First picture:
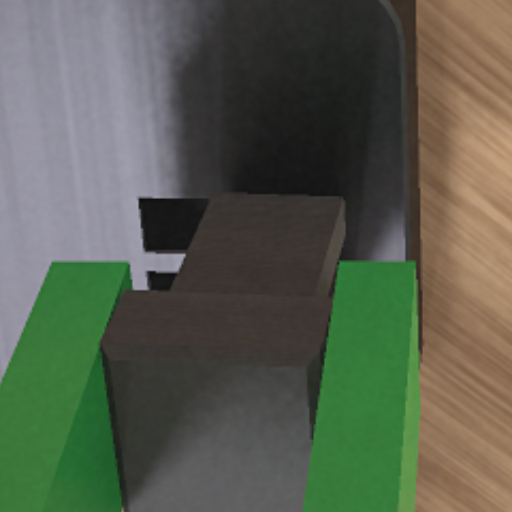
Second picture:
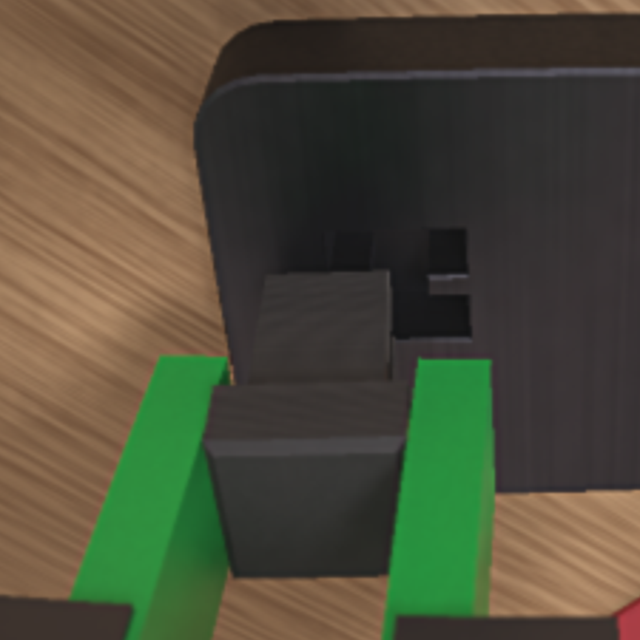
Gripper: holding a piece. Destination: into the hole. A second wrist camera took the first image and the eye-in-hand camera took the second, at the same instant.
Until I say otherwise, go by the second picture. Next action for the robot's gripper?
Move the piece 6.5 mm to the right and 4.2 mm toward the viewer. Then push it straight in.
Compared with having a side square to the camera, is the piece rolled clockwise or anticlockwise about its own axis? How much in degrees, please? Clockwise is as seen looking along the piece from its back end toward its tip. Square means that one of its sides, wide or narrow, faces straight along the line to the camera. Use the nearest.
Anticlockwise, 10 deg
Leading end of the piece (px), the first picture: (282, 250)
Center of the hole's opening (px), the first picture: (218, 263)
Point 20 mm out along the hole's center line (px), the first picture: (174, 379)
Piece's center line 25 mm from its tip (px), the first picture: (227, 406)
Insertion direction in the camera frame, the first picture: [0.04, -0.42, 0.90]
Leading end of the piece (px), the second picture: (332, 321)
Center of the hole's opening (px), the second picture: (398, 287)
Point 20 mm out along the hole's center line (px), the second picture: (387, 413)
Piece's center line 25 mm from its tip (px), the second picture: (317, 483)
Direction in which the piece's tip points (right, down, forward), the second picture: [-0.07, -0.54, 0.84]
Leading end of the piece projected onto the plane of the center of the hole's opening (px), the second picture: (334, 310)
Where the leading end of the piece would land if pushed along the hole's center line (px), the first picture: (285, 240)
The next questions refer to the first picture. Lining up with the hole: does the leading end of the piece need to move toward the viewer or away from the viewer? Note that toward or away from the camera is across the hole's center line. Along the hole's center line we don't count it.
Away
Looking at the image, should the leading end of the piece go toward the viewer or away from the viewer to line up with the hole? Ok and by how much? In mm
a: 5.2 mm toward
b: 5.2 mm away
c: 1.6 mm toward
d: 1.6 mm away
b
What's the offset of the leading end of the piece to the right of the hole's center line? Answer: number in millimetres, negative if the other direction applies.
5.7
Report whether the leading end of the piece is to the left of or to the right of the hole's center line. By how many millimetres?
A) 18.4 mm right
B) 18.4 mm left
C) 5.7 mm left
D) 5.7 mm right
D
